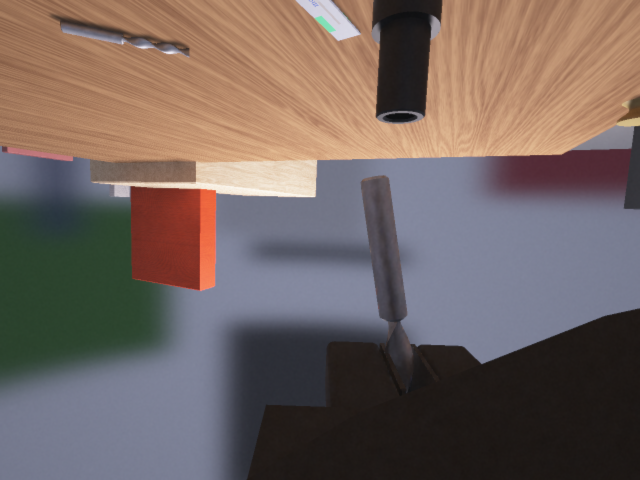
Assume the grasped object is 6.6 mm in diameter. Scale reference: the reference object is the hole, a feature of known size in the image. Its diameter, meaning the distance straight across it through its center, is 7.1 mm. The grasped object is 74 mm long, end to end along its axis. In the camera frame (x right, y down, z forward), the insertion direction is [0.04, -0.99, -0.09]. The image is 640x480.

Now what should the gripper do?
Tilt the grasped object's tail end 11° left, pivoting on its leading end. Shift the grasped object 0.0051 m right and 0.0052 m to the far side. Then guide it straight in.
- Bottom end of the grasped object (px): (374, 177)
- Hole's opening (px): (399, 117)
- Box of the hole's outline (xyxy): [384, 113, 415, 121]
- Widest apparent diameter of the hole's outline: 30 px
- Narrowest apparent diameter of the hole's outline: 8 px
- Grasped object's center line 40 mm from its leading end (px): (397, 344)
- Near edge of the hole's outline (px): (400, 113)
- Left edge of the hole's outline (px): (384, 118)
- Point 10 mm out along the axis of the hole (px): (397, 160)
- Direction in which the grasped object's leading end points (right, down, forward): [-0.15, -0.99, -0.05]
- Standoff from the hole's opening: 0.0148 m
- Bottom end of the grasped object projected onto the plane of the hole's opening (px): (377, 111)
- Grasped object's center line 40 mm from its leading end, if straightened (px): (364, 343)
